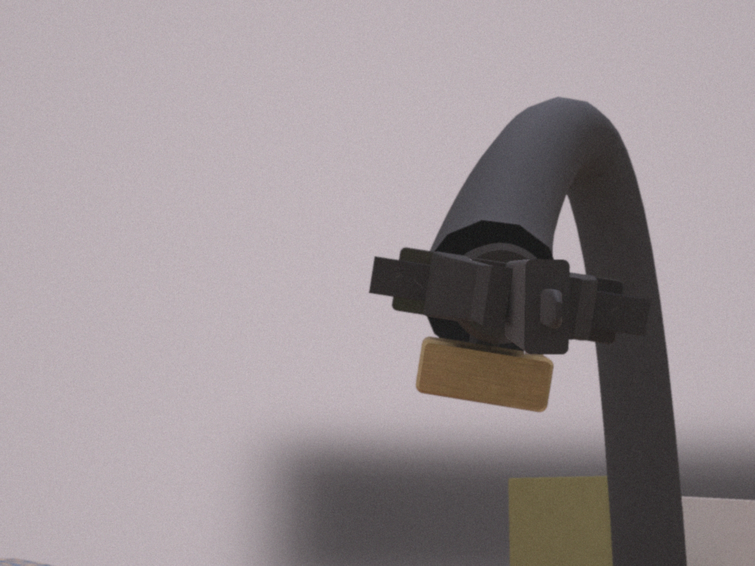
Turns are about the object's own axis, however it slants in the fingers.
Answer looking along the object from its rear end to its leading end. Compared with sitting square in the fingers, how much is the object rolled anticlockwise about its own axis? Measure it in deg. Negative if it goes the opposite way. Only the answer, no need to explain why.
-8
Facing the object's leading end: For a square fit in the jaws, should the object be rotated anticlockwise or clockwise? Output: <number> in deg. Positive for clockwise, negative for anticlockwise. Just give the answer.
8
